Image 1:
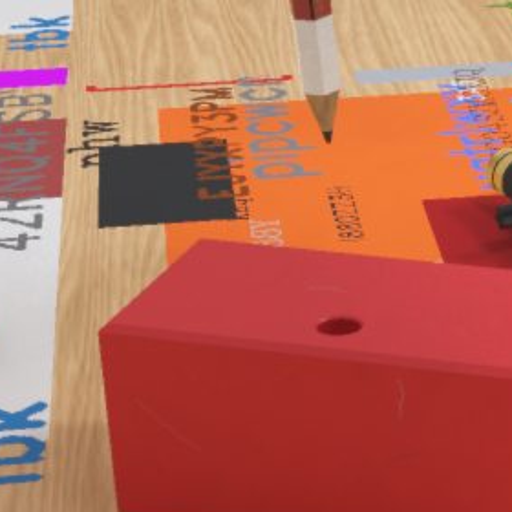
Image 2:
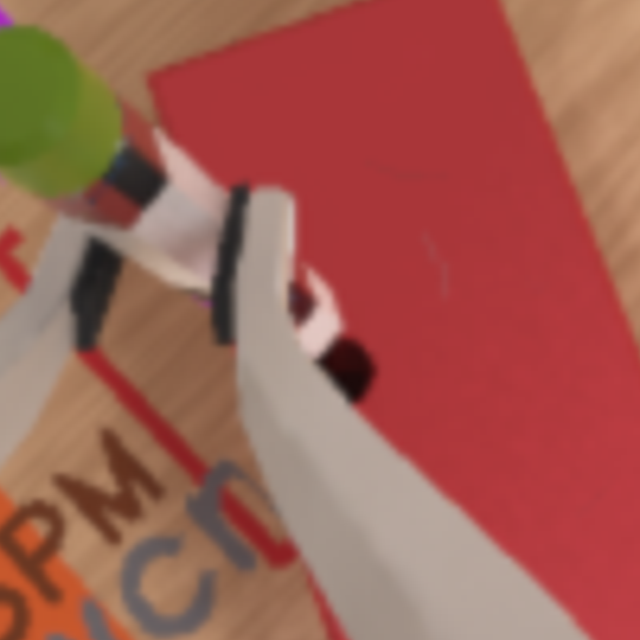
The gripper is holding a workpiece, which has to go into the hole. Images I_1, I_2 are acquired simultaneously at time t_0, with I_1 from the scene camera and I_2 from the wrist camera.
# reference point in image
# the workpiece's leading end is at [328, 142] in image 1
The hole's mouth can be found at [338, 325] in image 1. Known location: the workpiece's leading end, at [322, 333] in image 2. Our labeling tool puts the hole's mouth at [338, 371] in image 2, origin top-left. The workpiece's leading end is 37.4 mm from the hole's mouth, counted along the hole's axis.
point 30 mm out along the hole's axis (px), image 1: [330, 179]
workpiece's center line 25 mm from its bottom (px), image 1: [311, 16]
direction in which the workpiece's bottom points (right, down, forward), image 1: [0.06, 0.84, 0.54]
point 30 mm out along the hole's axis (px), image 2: [326, 341]
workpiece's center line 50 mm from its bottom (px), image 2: [221, 257]
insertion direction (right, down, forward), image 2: [0.05, 0.33, 0.94]
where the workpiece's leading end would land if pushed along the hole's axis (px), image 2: [337, 372]
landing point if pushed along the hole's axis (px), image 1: [338, 325]

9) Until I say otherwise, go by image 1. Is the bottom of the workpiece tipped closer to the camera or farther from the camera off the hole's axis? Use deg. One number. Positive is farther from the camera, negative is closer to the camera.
5

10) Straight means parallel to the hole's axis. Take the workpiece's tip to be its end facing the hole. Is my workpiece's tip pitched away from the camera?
Yes.

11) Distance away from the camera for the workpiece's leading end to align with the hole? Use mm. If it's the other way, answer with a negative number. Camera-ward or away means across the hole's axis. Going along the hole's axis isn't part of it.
0.2

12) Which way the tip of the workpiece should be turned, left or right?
It should be turned to the left.

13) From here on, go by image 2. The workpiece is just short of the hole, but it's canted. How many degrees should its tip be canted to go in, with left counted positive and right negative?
+6°

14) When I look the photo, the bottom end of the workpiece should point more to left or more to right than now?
left
